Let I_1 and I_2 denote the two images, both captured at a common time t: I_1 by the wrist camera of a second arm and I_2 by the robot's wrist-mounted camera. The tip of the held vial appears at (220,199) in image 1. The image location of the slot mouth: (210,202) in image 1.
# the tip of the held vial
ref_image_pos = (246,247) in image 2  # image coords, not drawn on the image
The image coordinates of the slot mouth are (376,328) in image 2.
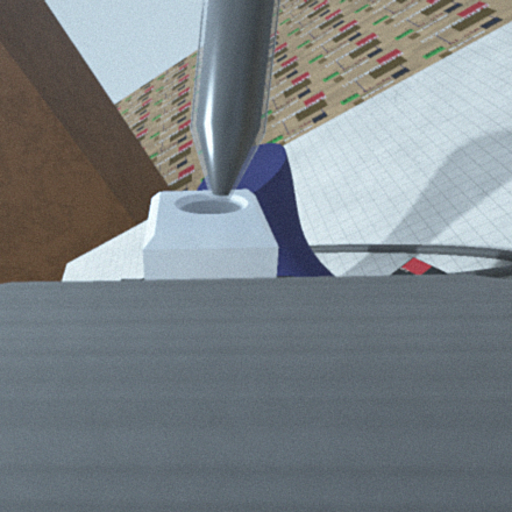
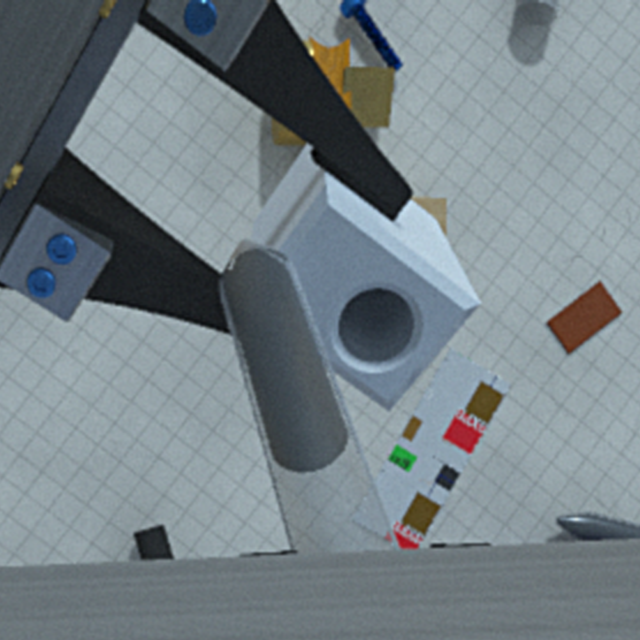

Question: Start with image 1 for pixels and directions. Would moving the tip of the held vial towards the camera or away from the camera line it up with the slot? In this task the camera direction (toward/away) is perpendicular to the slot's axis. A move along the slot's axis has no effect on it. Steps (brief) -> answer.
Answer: Image 1: tip at (220,199), slot at (210,202)
Image 2: tip at (246,247), slot at (376,328)
Let g be the gap along the axis, d the offset away from image 1's camera, and s the offset to the right in image 1
s ≈ 2.0 mm
In image 1 it looks 0.6 mm out along the axis: 0.96 g + 0.29 d = 0.6
In image 2 it looks -20.2 mm out along the axis: 0.31 g + 0.77 d + 0.56 s = -20.2
Solving: g = 10.2 mm, d = -31.8 mm
=> away
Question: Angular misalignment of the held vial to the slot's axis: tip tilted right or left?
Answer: left
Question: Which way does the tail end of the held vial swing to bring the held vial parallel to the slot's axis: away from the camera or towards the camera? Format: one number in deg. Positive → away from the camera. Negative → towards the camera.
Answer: -20
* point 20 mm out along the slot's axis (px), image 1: (211,120)
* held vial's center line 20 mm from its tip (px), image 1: (231,90)
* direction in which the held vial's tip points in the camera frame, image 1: [-0.09, 0.99, 0.12]
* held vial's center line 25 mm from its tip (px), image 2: (271,323)
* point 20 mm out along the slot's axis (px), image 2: (383,361)
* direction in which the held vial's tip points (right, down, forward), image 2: [-0.17, -0.74, 0.66]
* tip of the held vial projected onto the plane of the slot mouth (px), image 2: (248,234)
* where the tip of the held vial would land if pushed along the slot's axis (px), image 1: (219,249)
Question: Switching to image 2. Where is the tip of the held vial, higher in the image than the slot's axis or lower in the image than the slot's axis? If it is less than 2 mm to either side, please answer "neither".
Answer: higher
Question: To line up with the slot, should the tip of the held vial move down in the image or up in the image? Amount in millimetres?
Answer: 18.2 mm down
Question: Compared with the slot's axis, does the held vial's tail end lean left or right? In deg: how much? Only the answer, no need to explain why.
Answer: 12 deg right
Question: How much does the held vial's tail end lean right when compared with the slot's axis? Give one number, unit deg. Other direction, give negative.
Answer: 12
